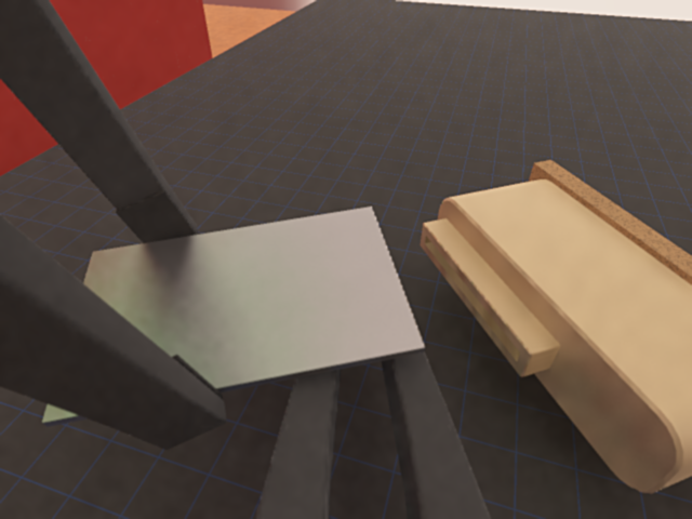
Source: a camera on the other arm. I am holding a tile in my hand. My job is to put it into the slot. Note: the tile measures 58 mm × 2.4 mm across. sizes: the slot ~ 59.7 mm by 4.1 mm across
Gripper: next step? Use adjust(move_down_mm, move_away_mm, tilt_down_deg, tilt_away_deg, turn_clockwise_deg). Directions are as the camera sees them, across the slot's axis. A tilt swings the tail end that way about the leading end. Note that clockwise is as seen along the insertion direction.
adjust(11.9, 13.9, 4, -9, -4)
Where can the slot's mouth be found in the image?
(465, 290)
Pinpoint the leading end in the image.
(394, 268)
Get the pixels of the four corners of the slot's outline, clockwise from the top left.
(425, 235), (520, 352), (516, 361), (424, 243)
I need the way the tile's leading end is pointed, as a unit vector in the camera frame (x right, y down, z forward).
[0.98, -0.17, 0.10]
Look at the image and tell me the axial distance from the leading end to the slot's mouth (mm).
28.3 mm
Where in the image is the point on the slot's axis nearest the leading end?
(389, 309)
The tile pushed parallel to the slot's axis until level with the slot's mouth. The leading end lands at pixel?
(476, 249)
